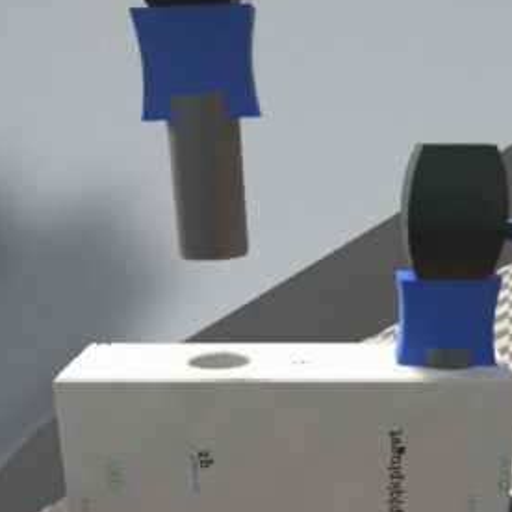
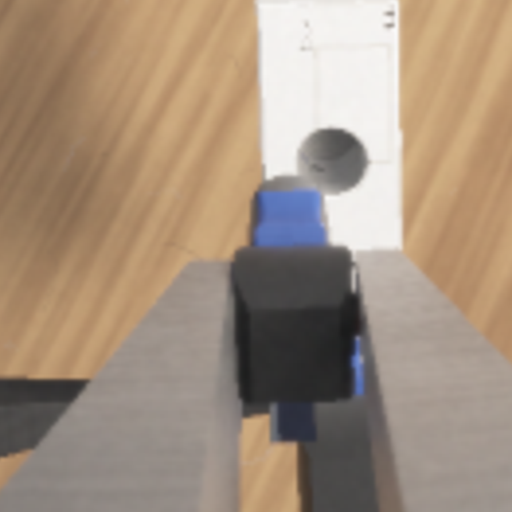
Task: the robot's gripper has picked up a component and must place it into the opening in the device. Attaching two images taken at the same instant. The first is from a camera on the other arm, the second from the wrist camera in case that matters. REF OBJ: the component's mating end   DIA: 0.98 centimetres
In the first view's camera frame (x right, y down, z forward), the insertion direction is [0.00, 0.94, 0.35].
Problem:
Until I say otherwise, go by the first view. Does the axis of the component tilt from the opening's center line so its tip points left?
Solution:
No
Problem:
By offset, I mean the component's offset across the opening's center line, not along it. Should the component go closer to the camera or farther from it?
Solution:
Farther
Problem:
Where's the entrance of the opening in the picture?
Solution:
(220, 359)
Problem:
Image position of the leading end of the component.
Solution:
(214, 255)
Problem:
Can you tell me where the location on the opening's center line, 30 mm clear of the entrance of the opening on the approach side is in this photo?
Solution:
(210, 158)
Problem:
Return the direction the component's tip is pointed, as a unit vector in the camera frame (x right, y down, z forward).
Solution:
[0.04, 0.94, 0.34]
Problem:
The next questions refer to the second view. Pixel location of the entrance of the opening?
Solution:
(331, 163)
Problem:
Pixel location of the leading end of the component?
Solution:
(288, 208)
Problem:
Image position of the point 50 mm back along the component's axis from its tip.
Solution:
(296, 355)
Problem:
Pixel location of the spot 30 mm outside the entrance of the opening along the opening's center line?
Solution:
(341, 234)
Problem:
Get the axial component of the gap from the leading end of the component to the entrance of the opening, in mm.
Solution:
17.2 mm
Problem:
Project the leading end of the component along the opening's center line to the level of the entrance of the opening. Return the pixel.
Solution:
(286, 169)
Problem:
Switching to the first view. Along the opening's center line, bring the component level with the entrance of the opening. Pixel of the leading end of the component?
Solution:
(220, 371)
